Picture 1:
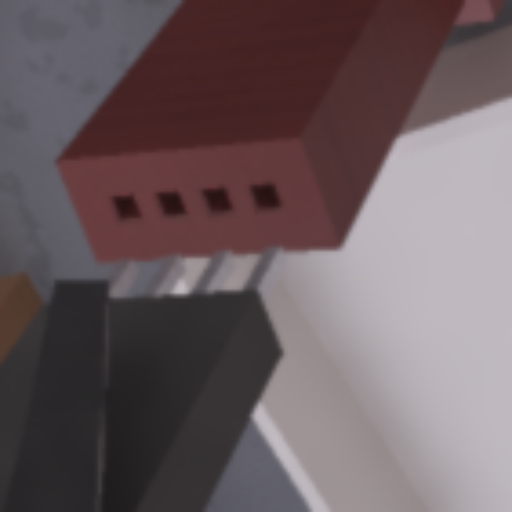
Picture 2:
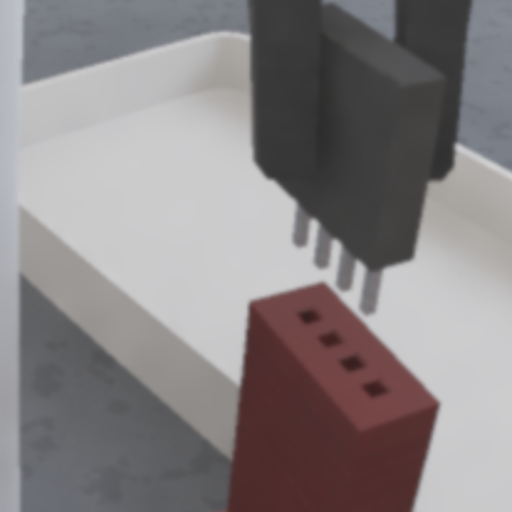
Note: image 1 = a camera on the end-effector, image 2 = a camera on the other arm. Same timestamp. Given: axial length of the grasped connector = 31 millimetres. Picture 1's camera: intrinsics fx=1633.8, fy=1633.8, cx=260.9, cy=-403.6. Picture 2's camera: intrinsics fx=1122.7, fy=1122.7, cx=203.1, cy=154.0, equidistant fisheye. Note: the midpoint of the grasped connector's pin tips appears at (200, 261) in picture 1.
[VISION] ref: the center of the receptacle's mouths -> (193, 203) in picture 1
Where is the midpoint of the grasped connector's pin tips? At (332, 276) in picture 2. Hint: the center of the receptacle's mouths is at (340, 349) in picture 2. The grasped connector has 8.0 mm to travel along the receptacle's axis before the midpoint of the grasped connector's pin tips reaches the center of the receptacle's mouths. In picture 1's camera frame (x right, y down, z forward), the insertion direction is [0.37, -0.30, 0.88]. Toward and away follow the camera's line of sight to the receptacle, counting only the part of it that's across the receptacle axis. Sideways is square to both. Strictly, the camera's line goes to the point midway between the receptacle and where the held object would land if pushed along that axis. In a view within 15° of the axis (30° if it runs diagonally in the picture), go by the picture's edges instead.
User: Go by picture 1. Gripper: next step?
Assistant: Shift the grasped connector 3.2 mm left and 3.0 mm away from the camera. Then push it straight in.
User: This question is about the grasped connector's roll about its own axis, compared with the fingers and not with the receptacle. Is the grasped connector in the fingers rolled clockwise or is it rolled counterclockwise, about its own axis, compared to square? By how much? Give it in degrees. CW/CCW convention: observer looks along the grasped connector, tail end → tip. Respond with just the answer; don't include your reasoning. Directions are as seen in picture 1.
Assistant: 23 deg counterclockwise
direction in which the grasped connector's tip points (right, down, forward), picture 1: [0.37, -0.30, 0.88]
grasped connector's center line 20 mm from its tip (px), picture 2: (352, 131)
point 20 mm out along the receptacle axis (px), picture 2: (362, 212)
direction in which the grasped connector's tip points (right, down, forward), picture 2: [-0.06, 0.87, 0.49]
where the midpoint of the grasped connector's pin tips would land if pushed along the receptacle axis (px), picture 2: (324, 328)
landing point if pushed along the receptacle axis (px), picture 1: (235, 203)
